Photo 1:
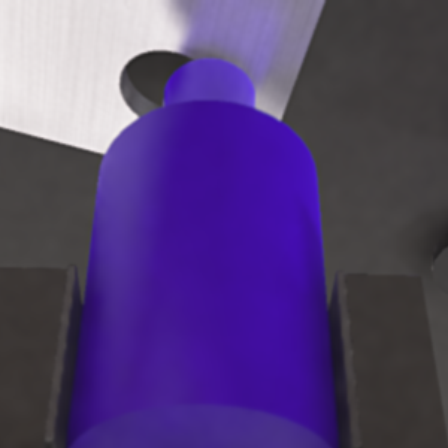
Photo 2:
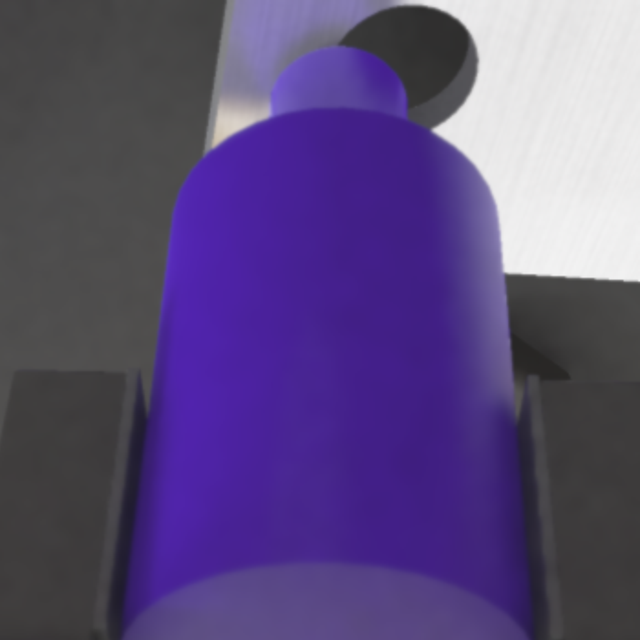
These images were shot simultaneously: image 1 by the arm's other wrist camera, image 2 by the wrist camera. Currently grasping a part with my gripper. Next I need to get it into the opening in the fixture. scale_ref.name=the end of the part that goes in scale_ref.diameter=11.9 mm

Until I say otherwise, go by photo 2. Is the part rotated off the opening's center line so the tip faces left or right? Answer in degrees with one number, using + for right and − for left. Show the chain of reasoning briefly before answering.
Tip at (338, 102)
50 mm back along its center line: (328, 593)
If it were straight, that would be at (444, 567)
The difference has a component of 120.3 px left
At about 15.49 px/mm, that's 120.3 / 15.49 = 7.8 mm
Its tail end leans asin(7.8 / 50) = 9° that way, so its tip points right
So: 9
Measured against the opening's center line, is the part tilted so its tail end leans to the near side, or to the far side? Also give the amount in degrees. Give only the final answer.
1° to the far side
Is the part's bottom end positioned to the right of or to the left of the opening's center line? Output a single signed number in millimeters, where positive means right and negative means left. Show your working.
Tip at (338, 102), opening at (402, 74)
Gap along the axis ≈ 1.3 mm
Pushed straight in, it lands at (336, 93)
Its miss has a component of 69.0 px left
Scale that way ≈ 11.52 px/mm
Offset = 69.0 / 11.52 = 6.0 mm
So: -6.0
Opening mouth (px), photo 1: (168, 91)
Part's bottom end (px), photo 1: (209, 94)
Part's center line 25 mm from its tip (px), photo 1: (206, 235)
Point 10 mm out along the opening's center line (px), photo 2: (422, 144)
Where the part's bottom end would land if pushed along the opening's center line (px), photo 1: (211, 88)
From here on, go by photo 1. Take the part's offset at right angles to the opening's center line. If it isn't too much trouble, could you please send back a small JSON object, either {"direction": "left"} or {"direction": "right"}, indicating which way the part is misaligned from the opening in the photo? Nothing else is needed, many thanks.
{"direction": "right"}
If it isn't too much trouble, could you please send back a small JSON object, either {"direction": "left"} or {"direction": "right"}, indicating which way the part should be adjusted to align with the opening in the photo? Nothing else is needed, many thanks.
{"direction": "left"}
